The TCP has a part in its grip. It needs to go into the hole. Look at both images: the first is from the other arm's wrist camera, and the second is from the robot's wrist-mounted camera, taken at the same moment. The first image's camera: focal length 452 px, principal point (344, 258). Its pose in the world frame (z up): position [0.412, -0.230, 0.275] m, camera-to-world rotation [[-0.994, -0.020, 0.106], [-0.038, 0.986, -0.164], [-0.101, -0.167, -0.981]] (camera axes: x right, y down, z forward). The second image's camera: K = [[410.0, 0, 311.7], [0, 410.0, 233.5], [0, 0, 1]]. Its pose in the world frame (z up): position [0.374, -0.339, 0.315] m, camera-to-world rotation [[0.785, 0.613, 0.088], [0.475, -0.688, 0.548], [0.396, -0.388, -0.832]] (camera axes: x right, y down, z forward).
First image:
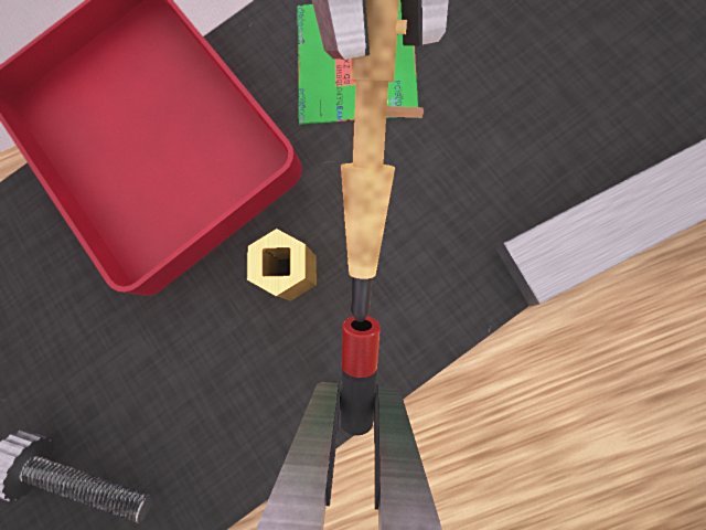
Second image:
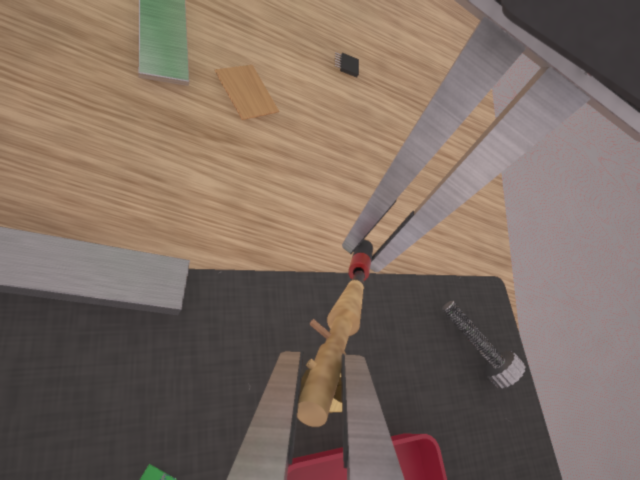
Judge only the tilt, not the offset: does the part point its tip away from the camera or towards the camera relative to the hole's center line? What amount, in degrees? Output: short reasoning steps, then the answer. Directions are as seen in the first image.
If it were straight, the part would be seen about 56° from end-on
It's seen about 64° from end-on
Its back end leans 64 - 56 = 8° away from the camera, so its tip points towards the camera
So: towards, 8°
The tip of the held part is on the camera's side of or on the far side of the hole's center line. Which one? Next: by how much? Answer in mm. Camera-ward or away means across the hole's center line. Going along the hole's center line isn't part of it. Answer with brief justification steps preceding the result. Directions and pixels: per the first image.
The first image: tip at (359, 319), hole at (361, 324)
The second image: tip at (360, 273), hole at (358, 272)
Let g be the gap along the axis, d the offset away from the first image's camera, and s the offset to the right in the first image
s ≈ -0.5 mm
In the first image it looks 1.4 mm out along the axis: 0.82 g + 0.57 d = 1.4
In the second image it looks 0.1 mm out along the axis: 0.39 g + 0.83 d - 0.39 s = 0.1
Solving: g = 2.7 mm, d = -1.4 mm
So: camera's side, 1.4 mm
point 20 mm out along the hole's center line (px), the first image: (364, 259)
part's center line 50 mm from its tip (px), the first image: (370, 123)
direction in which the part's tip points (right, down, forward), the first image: [-0.04, 0.95, 0.32]
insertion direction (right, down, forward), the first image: [-0.03, 0.89, 0.45]
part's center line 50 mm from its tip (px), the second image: (337, 337)
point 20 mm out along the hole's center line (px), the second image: (354, 289)
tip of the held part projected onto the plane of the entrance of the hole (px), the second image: (361, 271)
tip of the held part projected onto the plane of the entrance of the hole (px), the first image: (359, 327)
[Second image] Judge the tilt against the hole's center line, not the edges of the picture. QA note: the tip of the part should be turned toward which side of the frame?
Left
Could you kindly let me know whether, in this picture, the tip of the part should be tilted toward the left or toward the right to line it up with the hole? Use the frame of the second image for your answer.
The tip should be tilted toward the left.
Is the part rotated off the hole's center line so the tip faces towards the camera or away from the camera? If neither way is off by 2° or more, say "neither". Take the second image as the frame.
towards
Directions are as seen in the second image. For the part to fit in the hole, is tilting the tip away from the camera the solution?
Yes
